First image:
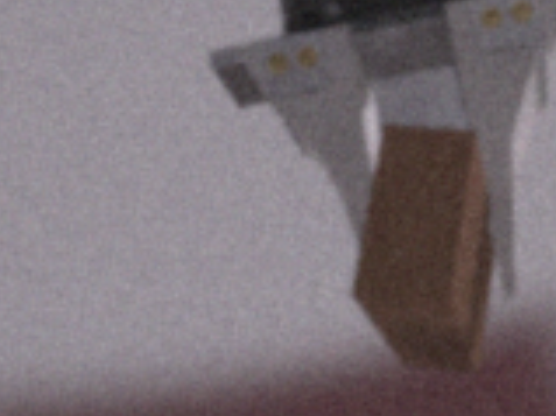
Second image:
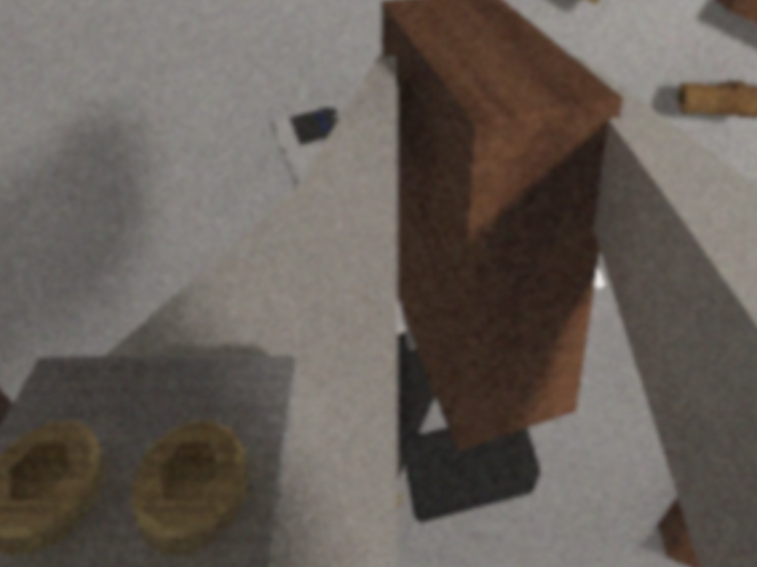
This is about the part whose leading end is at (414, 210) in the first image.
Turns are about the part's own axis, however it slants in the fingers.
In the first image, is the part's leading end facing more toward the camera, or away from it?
Toward
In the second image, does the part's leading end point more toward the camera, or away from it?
Away
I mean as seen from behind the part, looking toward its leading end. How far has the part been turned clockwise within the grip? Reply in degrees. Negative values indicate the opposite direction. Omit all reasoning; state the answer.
-18
